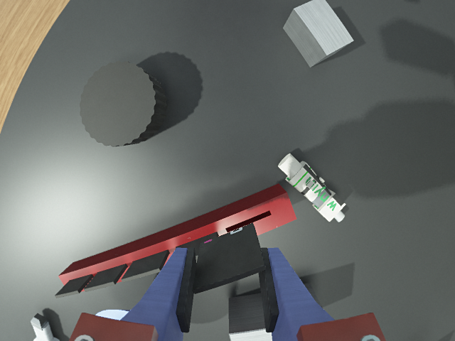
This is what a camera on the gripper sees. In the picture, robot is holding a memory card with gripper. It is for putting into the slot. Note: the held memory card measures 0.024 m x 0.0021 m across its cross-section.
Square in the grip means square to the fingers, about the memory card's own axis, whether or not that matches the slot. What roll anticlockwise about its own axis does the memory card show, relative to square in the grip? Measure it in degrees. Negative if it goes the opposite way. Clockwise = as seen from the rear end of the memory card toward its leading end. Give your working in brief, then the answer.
Across its leading end, its midline runs from [201, 244] to [253, 224]
Square in the fingers, that would run from [198, 235] to [255, 234]
So it's rolled about 24° anticlockwise
So: 24
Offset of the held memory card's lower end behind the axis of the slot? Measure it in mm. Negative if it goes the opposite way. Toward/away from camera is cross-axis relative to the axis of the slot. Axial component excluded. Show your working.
Leading end at [227, 235], slot at [248, 221]
Gap along the axis ≈ 22.6 mm
Pushed straight in, it lands at [227, 216]
Its miss has a component of 7.3 px toward the viewer
Scale that way ≈ 1.83 px/mm
Offset = 7.3 / 1.83 = 4.0 mm
So: -4.0
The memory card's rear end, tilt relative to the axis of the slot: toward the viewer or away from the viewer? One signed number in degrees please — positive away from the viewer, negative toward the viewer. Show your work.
If it were straight, the memory card would be seen about 24° from end-on
It's seen about 26° from end-on
Its rear end leans 26 - 24 = 2° away from the viewer, so its leading end points toward the viewer
So: 2
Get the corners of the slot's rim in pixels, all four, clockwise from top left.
[225, 228], [269, 210], [271, 214], [227, 232]
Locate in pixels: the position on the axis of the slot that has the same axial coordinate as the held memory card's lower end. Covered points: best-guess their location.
[252, 240]
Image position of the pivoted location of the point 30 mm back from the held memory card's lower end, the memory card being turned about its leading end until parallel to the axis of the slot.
[227, 274]
